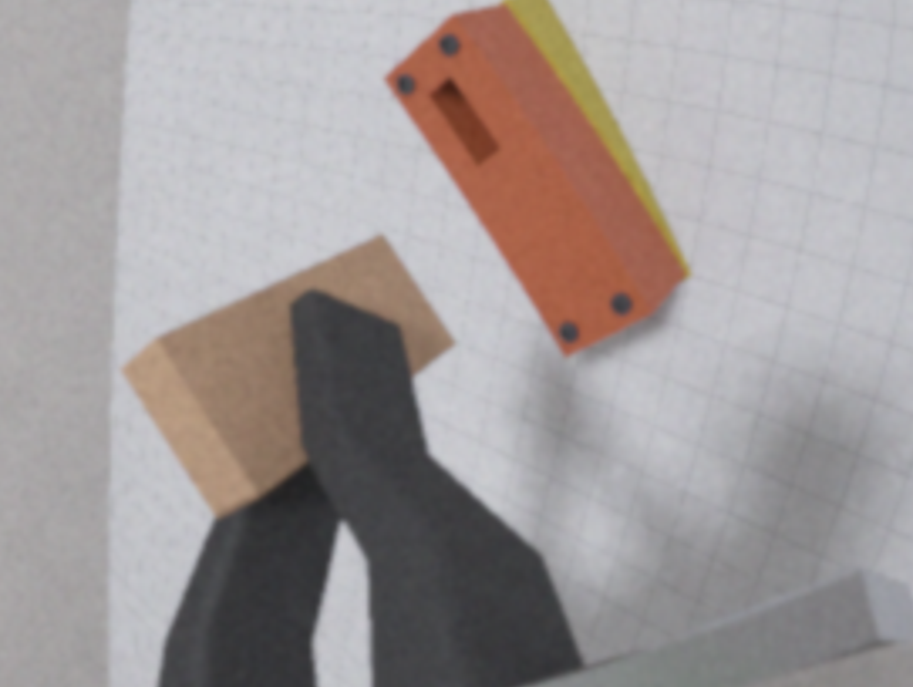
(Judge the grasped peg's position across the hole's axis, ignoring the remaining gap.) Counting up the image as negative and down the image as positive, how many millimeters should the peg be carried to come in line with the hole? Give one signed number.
-25.4 mm
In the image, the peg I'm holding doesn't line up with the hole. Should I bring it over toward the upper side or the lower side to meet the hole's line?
upper
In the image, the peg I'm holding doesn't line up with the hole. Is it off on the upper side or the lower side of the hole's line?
lower
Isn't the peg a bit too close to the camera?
Yes
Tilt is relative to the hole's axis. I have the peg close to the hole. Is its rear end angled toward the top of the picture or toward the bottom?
Top
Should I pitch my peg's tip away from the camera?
No.
